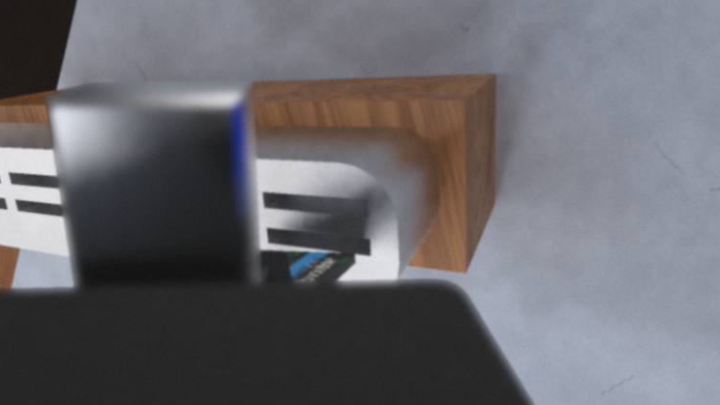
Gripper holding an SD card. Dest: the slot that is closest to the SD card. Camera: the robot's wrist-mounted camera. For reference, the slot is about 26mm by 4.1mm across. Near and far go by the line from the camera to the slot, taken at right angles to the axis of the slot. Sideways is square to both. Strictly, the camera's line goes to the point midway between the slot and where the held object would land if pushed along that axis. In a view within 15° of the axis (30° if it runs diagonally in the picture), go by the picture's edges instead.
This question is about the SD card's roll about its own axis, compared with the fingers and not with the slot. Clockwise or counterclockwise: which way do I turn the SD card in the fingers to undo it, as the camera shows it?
clockwise

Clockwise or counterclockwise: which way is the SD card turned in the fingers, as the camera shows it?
counterclockwise

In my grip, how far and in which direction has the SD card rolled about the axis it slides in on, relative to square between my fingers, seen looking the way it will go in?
8° counterclockwise

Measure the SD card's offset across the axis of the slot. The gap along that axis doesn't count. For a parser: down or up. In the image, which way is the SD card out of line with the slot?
down

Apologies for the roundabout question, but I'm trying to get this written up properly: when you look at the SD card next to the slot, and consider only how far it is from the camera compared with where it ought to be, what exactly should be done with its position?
Move it closer to the camera

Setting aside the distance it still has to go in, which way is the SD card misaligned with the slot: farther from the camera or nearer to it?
Farther

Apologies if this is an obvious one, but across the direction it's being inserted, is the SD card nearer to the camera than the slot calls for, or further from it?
further

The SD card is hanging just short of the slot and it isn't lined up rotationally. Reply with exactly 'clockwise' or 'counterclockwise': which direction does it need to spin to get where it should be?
clockwise

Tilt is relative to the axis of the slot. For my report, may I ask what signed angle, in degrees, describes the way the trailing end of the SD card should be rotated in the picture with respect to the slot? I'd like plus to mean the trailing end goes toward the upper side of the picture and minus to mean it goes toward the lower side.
-4°

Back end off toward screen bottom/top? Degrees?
Toward screen top, 4°

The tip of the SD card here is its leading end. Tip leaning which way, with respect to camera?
Away from the camera.

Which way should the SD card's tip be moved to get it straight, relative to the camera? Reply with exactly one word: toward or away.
toward

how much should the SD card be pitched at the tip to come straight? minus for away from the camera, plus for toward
+6°
